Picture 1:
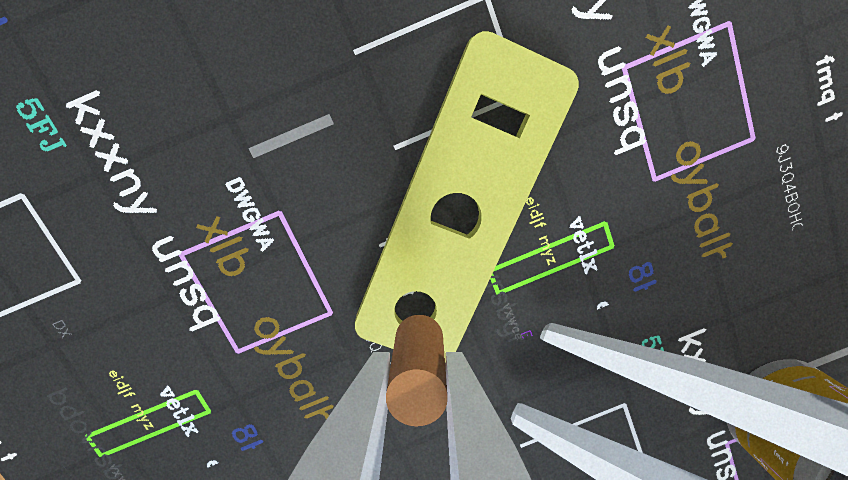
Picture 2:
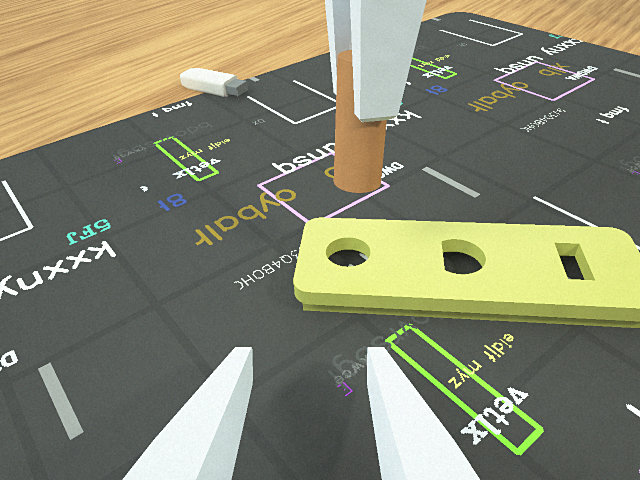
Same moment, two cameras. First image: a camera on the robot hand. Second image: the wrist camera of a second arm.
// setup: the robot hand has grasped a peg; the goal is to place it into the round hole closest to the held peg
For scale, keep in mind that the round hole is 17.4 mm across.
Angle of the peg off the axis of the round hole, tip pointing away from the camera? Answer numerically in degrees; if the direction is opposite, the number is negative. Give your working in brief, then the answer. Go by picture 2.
Tip at (357, 181)
20 mm back along its center line: (360, 127)
If it were straight, that would be at (357, 129)
The difference has a component of 3.0 px away from the camera
At about 1.44 px/mm, that's 3.0 / 1.44 = 2.1 mm
Its tail end leans asin(2.1 / 20) = 6° that way, so its tip points towards the camera
=> -6

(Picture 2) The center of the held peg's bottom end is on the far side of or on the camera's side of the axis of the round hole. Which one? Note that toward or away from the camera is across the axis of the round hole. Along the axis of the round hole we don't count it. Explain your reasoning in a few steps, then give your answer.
Picture 2: tip at (357, 181), round hole at (348, 251)
Picture 1: tip at (419, 337), round hole at (415, 311)
Let g be the gap along the axis, d the offset away from picture 2's camera, and s the offset to the right in picture 2
s ≈ 3.3 mm
In picture 2 it looks 24.6 mm out along the axis: 0.76 g + 0.66 d - 0.01 s = 24.6
In picture 1 it looks 0.0 mm across the axis (right is positive): -0.89 d + 0.45 s = 0.0
Solving: g = 31.0 mm, d = 1.7 mm
=> far side

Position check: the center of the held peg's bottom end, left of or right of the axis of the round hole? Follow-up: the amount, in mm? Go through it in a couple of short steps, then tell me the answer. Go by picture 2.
Tip at (357, 181), round hole at (348, 251)
Gap along the axis ≈ 31.1 mm
Pushed straight in, it lands at (356, 248)
Its miss has a component of 8.6 px right
Scale that way ≈ 2.58 px/mm
Offset = 8.6 / 2.58 = 3.3 mm
=> right, 3.3 mm
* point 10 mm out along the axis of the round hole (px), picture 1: (417, 321)
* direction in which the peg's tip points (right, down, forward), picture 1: [0.00, -0.21, 0.98]
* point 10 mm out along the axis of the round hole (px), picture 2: (347, 231)
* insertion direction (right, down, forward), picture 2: [0.04, 0.77, 0.64]
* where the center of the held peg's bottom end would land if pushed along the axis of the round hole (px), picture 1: (414, 302)

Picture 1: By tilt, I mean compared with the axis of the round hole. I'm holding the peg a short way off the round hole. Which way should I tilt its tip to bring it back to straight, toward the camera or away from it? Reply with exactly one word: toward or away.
toward
